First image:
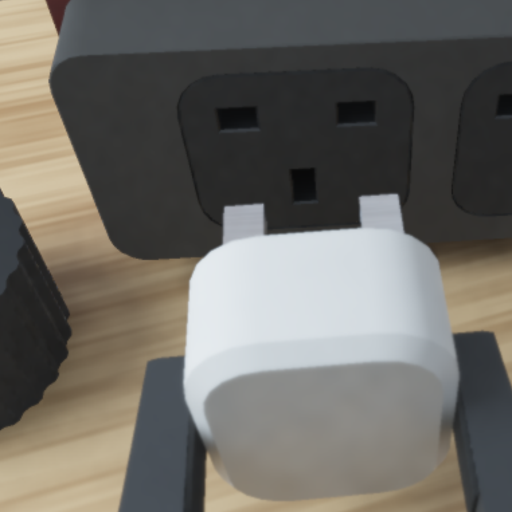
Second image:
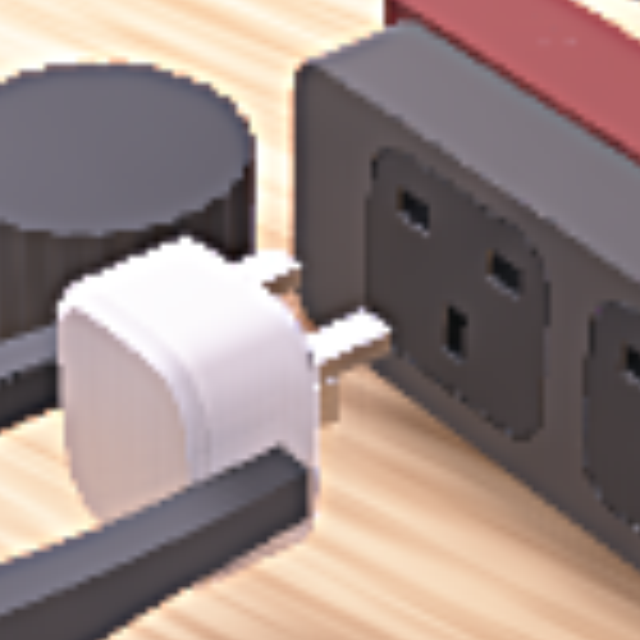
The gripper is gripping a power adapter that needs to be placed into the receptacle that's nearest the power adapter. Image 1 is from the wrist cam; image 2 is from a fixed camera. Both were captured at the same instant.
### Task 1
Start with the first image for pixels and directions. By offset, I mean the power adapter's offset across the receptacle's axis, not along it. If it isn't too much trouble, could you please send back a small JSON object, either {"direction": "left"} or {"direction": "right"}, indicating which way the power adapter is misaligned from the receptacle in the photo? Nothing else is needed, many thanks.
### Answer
{"direction": "right"}
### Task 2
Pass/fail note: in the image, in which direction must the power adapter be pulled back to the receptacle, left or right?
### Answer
Left
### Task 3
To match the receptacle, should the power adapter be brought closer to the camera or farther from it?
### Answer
Farther
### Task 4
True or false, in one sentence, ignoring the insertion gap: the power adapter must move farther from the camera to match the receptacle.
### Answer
True, it must move farther from the camera.
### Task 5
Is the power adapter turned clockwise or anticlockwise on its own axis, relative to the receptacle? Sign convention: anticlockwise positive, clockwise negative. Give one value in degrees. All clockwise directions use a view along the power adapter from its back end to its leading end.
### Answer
1.3
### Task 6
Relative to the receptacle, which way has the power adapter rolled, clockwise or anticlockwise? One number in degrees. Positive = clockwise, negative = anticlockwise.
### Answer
-1.3
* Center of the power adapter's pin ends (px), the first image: [317, 247]
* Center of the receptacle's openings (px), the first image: [301, 157]
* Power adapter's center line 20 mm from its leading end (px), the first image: [323, 337]
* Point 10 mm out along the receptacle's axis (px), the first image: [303, 192]
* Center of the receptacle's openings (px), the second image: [455, 293]
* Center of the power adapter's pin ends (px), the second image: [334, 351]
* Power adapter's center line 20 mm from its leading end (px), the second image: [228, 398]
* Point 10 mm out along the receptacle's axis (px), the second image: [405, 316]
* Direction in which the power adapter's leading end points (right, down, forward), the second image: [0.81, -0.41, 0.42]
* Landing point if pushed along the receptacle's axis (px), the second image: [463, 292]
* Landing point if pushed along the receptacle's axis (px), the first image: [310, 152]
